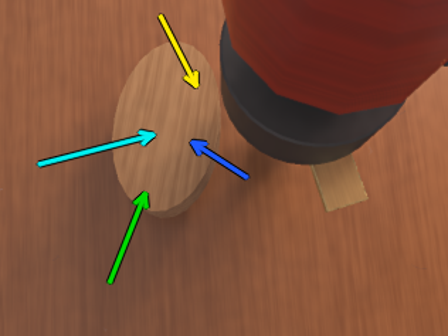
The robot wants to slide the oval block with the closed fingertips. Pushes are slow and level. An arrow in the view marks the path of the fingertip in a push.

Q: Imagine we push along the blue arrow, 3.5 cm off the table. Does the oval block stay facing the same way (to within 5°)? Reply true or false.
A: true
